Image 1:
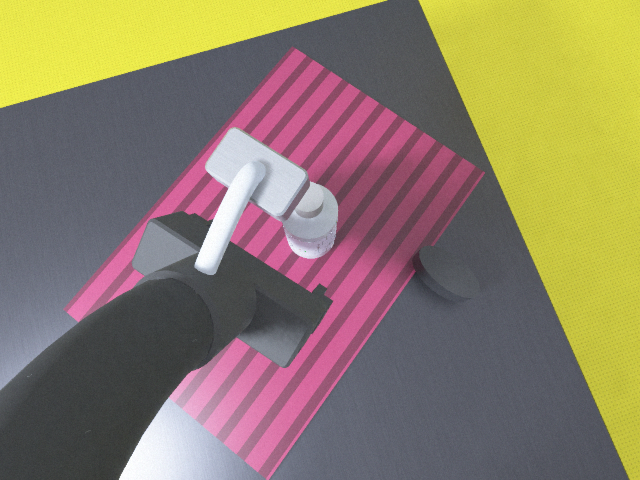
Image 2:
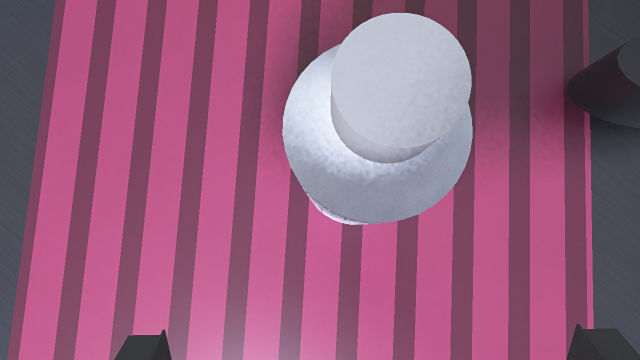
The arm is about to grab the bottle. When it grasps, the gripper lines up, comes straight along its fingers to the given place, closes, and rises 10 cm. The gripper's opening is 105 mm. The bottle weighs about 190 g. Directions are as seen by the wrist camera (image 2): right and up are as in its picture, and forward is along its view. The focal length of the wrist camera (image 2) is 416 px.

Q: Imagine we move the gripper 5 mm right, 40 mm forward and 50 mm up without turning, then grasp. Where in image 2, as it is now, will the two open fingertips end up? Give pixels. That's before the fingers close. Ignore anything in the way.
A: (225, 171) and (515, 165)

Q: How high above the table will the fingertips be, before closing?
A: 67 mm

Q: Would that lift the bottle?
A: Yes.
